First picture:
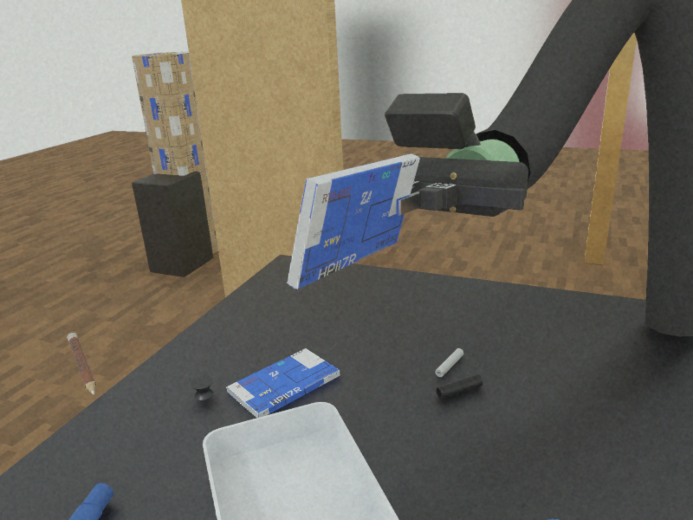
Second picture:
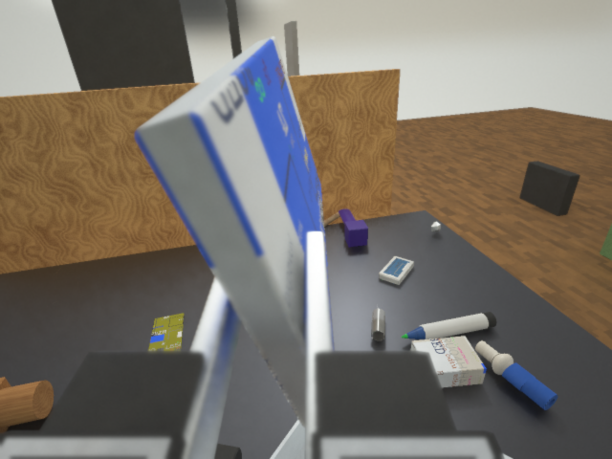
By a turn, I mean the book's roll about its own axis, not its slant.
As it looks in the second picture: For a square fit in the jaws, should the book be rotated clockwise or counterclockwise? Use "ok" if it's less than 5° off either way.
Clockwise
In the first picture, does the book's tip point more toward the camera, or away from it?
Toward
